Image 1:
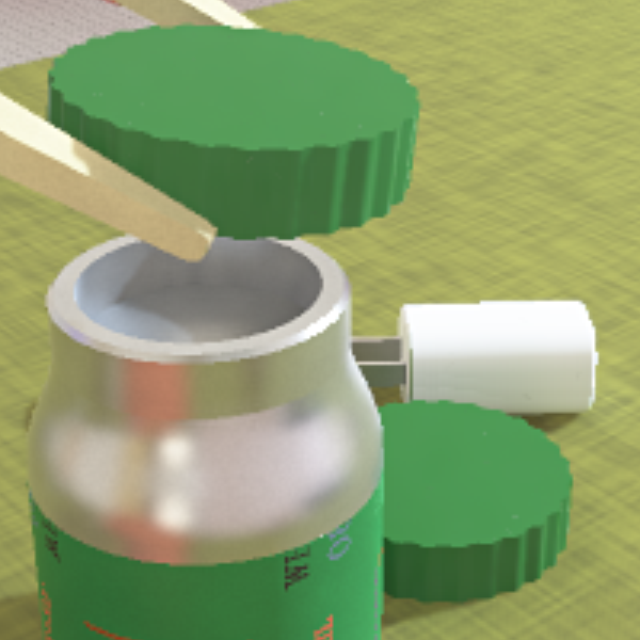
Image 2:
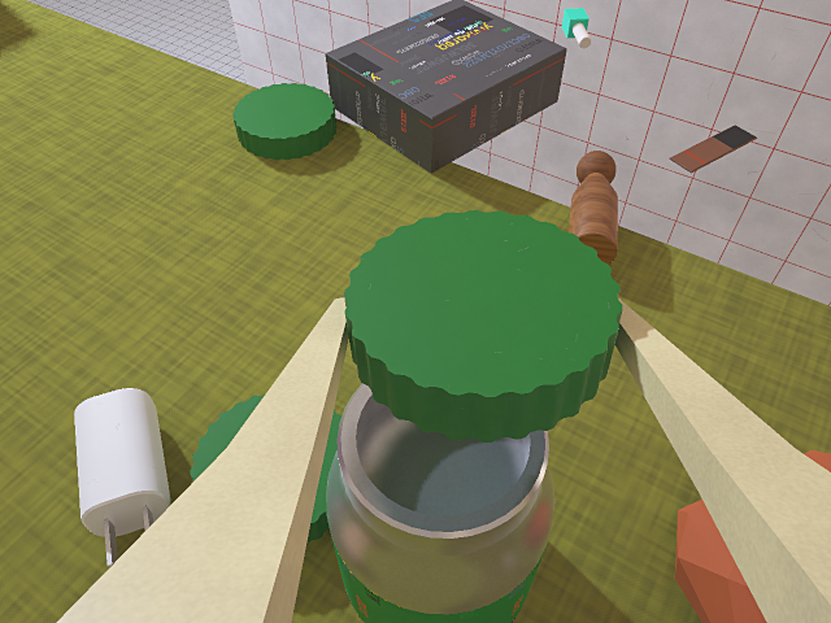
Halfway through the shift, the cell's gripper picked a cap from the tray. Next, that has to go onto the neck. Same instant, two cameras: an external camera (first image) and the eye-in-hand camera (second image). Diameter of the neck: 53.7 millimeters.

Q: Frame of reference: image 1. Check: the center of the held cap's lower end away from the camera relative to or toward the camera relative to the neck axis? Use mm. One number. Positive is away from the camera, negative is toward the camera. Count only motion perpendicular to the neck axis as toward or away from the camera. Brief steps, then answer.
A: Image 1: bottom at (229,163), neck at (198,283)
Image 2: bottom at (479,335), neck at (442,433)
Let g be the gap along the axis, d the offset away from image 1's camera, and s the offset to the right in image 1
s ≈ 6.0 mm
In image 1 it looks 19.4 mm out along the axis: 0.9 g + 0.44 d - 0.01 s = 19.4
In image 2 it looks 7.2 mm across the axis (right is positive): -0.89 d - 0.45 s = 7.2
Solving: g = 27.1 mm, d = -11.1 mm
Answer: -11.1

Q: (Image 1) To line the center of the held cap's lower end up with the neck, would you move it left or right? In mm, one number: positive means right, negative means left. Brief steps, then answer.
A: Bottom at (229,163), neck at (198,283)
Gap along the axis ≈ 27.2 mm
Pushed straight on, it lands at (234,311)
Its miss has a component of 34.6 px right
Scale that way ≈ 5.76 px/mm
Offset = 34.6 / 5.76 = 6.0 mm
Answer: -6.0
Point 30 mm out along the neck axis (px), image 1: (191,124)
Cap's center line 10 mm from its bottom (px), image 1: (233,106)
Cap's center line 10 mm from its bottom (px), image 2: (480,304)
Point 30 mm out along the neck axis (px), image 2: (446,362)
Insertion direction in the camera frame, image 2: [0.00, 0.65, 0.76]
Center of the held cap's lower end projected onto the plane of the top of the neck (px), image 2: (472,400)
